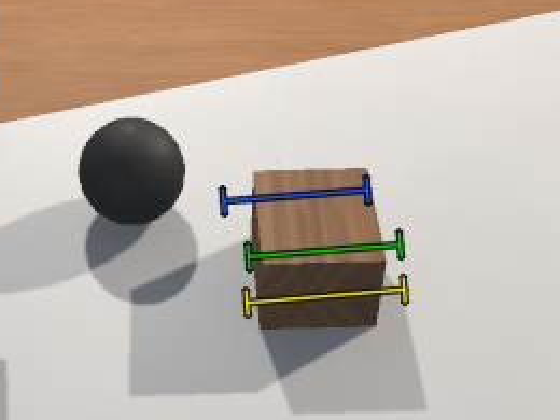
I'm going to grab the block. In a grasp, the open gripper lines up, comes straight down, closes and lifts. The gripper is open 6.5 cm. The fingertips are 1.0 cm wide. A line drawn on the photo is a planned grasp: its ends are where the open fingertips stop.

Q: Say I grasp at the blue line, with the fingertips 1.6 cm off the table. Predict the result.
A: The fingers miss it, and close on air.
